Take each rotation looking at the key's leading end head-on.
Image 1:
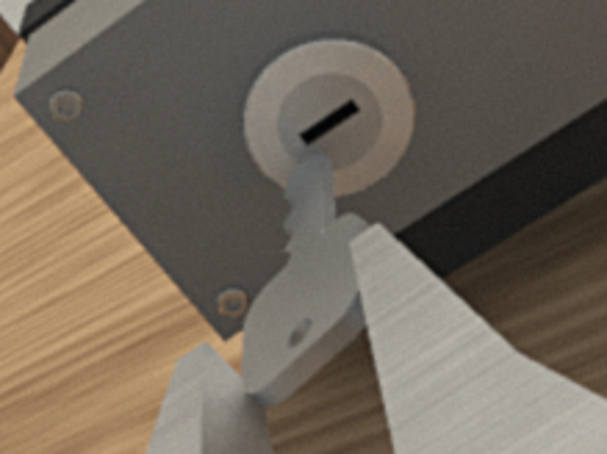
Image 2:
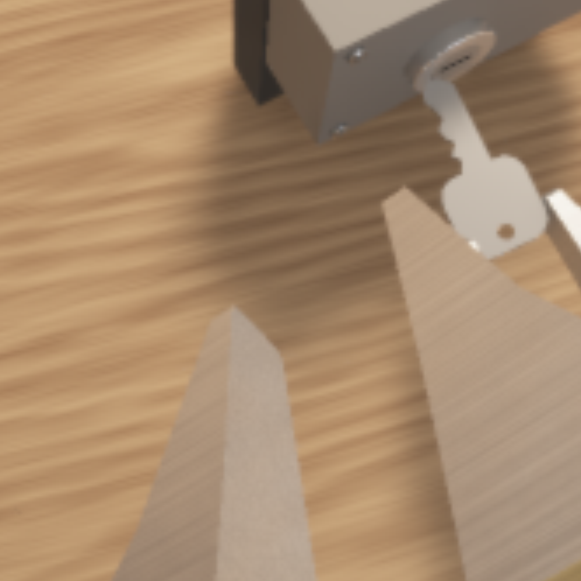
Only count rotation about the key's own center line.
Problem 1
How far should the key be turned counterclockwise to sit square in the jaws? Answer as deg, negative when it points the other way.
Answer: +12
